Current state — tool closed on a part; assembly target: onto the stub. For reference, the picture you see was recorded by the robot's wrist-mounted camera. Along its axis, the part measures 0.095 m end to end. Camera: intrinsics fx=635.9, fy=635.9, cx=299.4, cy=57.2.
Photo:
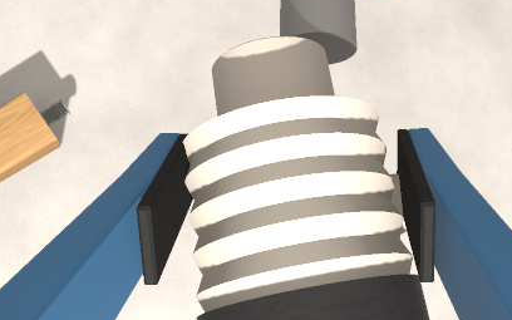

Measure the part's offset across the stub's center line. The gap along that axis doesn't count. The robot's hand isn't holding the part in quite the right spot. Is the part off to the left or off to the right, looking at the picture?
It's off to the left.
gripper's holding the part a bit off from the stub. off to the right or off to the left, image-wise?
to the left
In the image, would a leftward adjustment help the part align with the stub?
No
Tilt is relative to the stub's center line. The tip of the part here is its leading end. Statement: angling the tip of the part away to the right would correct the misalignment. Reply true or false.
true
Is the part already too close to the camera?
Yes
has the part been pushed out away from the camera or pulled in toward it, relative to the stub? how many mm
pulled in toward the camera, 2.4 mm
